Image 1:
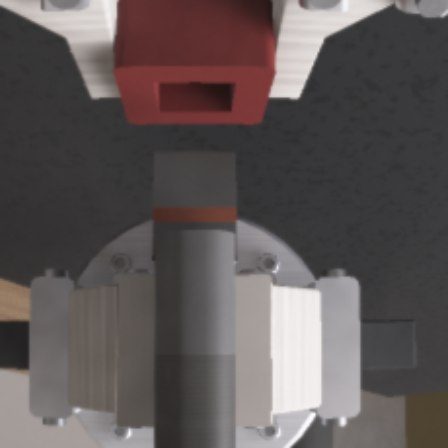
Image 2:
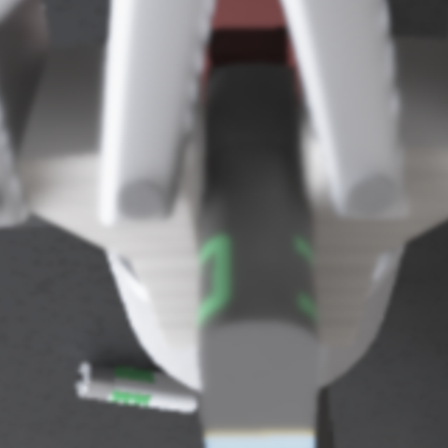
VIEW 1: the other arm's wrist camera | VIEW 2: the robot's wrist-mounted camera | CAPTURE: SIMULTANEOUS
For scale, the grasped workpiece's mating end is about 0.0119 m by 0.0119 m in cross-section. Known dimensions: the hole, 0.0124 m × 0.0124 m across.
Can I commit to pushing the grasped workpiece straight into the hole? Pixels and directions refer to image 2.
Yes. It's lined up and straight, so push it straight in.
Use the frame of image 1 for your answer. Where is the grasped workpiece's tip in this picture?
[194, 161]
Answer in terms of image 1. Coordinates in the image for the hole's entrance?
[194, 98]
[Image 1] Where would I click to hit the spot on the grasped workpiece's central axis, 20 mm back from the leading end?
[194, 290]
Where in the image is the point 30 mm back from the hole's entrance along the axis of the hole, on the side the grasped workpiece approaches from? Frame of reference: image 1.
[194, 285]
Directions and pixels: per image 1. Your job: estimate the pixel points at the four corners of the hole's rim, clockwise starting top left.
[153, 82], [235, 82], [231, 112], [158, 112]
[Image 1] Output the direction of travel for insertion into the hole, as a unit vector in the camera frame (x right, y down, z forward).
[0.00, -0.99, 0.14]
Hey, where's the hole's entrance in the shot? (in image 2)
[250, 61]
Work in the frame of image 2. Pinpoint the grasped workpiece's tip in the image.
[251, 100]
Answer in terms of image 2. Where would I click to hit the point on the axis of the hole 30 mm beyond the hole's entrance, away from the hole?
[254, 185]
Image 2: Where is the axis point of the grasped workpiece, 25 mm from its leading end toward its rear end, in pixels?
[255, 216]
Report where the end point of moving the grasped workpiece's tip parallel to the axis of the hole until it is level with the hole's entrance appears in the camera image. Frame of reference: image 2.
[250, 61]
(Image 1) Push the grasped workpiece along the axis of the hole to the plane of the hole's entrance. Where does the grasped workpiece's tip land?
[194, 98]
